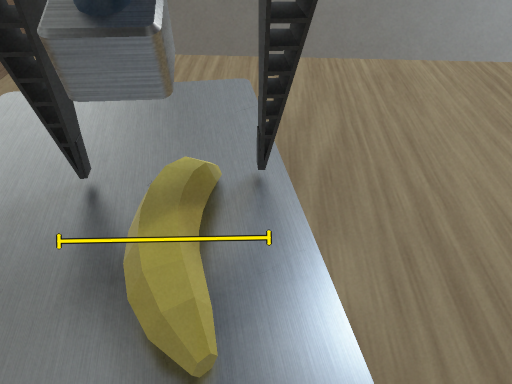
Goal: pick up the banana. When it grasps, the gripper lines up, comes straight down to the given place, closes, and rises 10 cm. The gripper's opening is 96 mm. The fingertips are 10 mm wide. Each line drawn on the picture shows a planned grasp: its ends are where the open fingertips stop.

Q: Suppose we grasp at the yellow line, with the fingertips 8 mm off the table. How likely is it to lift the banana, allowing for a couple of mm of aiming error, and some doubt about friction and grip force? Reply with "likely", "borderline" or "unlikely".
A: likely
